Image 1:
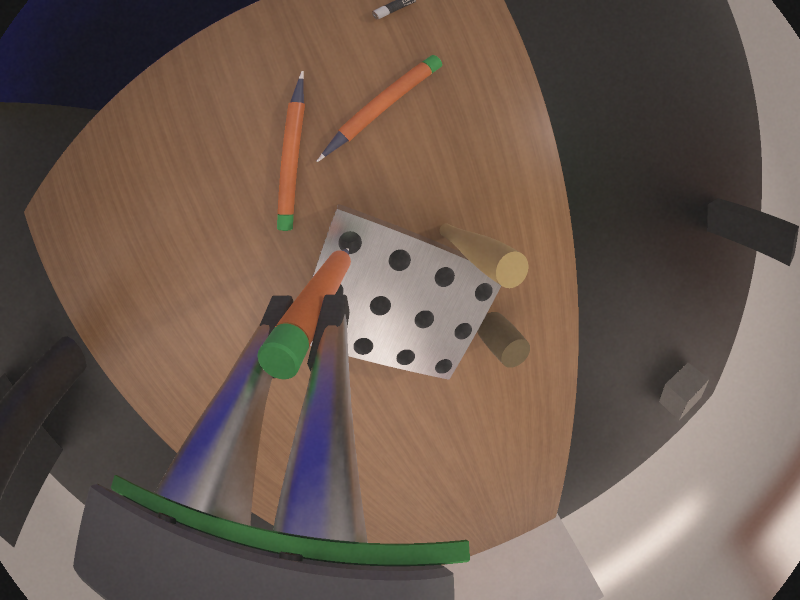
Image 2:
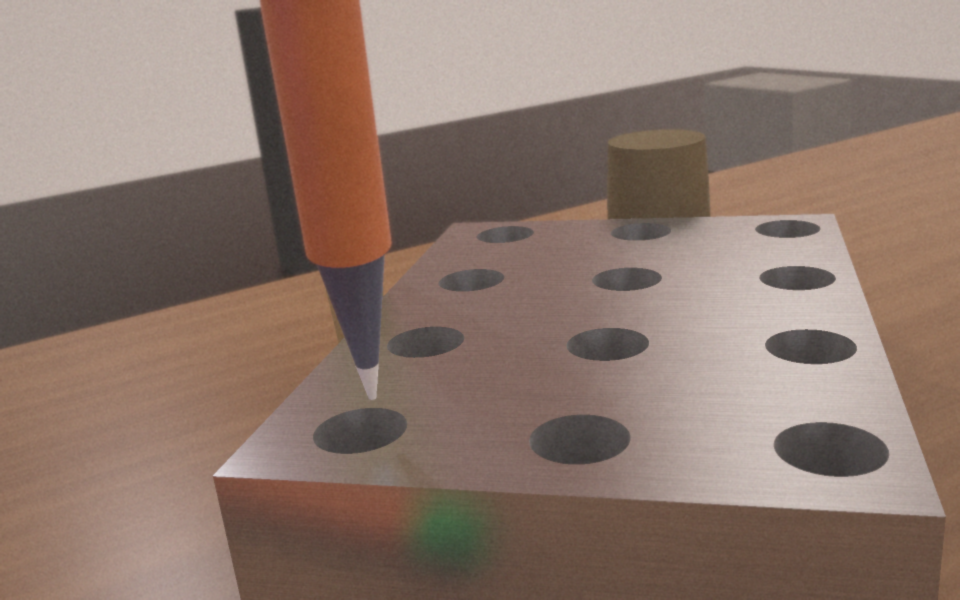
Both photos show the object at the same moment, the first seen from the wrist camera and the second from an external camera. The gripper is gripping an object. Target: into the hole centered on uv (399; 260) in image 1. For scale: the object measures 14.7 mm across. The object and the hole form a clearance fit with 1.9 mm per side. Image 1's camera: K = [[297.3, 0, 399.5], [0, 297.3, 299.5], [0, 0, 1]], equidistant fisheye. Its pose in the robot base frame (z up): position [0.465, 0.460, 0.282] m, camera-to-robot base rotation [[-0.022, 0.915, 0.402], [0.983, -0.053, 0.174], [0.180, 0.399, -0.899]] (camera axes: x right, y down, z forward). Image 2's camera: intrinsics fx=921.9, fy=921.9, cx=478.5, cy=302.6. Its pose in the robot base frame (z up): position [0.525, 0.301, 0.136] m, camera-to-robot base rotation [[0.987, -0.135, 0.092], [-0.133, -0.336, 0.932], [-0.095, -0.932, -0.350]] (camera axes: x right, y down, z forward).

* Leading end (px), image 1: (347, 249)
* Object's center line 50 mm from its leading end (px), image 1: (334, 269)
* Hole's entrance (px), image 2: (425, 341)
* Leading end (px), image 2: (372, 397)
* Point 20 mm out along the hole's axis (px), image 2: (415, 261)
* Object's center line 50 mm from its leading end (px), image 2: (333, 148)
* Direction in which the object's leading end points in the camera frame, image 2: [0.07, 0.86, 0.51]
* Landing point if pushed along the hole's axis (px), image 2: (377, 432)
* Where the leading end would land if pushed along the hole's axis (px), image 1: (347, 246)

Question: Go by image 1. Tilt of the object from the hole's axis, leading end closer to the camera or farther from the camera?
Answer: Farther

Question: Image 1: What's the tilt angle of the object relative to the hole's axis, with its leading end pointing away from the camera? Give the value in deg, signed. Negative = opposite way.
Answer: 3

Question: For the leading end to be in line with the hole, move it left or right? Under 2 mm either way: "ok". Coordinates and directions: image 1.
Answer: Right

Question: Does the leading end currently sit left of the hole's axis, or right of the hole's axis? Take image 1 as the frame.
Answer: Left

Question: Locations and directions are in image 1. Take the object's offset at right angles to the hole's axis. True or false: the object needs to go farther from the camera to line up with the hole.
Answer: True

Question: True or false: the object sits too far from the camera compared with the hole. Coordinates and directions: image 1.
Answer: False
